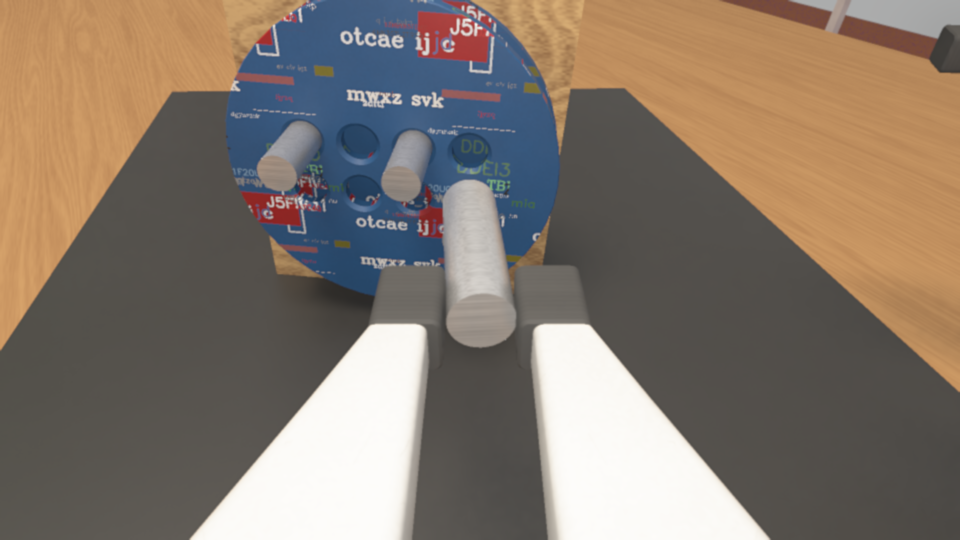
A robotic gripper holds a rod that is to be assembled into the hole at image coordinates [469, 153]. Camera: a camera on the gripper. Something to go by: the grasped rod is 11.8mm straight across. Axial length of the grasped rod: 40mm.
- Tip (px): (469, 203)
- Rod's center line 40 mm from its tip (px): (481, 319)
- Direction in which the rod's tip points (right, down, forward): [-0.07, -0.58, 0.81]
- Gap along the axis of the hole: 62 mm
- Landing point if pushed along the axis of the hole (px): (484, 103)
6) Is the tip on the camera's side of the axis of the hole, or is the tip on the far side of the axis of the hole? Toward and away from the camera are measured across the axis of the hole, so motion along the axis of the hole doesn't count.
Camera's side
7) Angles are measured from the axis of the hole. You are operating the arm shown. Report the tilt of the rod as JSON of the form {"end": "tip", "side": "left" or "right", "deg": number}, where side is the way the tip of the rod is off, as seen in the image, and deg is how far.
{"end": "tip", "side": "left", "deg": 7}
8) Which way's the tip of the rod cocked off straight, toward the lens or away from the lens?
Away
